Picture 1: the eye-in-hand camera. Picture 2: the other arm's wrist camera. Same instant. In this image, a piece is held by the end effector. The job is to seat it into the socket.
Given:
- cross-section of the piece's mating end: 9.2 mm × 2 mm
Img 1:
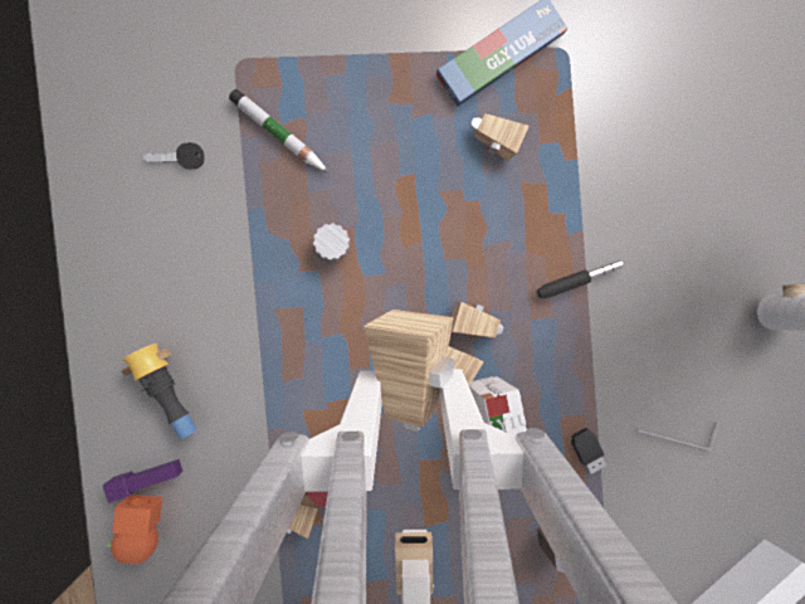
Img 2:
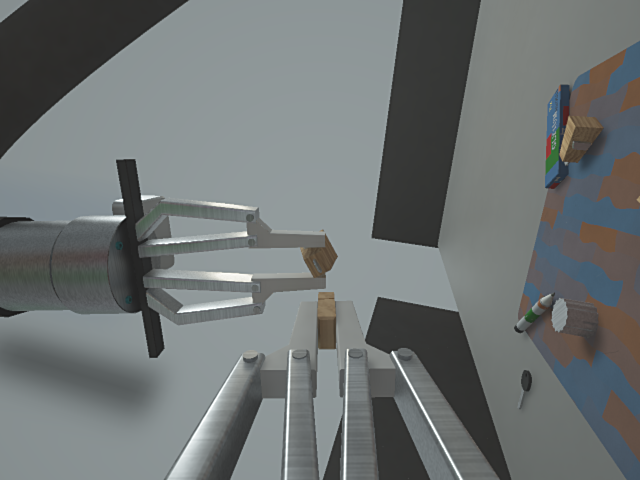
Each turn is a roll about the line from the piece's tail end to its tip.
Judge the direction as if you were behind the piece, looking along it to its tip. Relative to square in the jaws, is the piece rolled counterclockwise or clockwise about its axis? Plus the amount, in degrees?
clockwise, 27°
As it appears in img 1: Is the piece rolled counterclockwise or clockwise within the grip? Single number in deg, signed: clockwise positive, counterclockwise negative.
27
